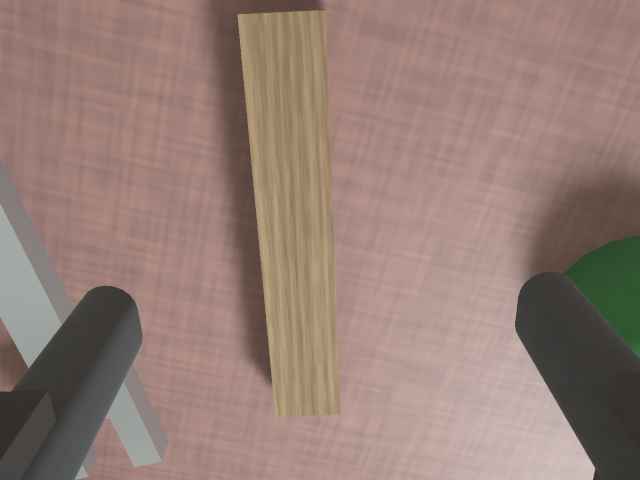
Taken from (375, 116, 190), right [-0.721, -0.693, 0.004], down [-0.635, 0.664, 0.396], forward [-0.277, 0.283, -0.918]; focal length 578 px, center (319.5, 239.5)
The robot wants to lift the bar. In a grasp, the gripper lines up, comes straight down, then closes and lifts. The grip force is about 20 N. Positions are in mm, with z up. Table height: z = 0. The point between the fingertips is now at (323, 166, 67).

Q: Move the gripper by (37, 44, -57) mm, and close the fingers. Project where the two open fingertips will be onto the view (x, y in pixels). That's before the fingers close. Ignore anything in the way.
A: (23, 247) and (290, 238)

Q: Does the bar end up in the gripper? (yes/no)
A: no
